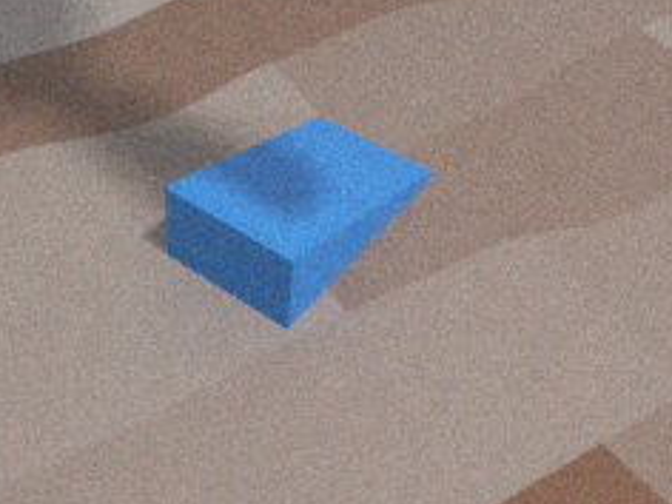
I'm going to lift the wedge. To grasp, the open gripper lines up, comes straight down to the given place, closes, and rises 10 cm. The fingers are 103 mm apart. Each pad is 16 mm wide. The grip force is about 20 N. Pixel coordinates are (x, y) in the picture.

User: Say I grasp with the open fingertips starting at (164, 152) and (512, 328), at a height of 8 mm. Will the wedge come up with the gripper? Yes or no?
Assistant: Yes
